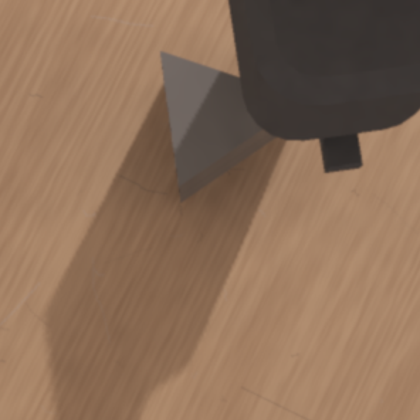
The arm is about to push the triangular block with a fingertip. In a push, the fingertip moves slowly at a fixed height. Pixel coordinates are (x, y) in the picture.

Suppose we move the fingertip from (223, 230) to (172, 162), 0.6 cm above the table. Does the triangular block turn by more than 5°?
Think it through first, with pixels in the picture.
In the picture, it goes mostly up.
The center of mass is at (213, 125). Projected to the push's height, it's at (213, 133).
The push's line passes left of the center of mass.
Pushing up, left of the center of mass, turns it clockwise.
Answer: Yes.
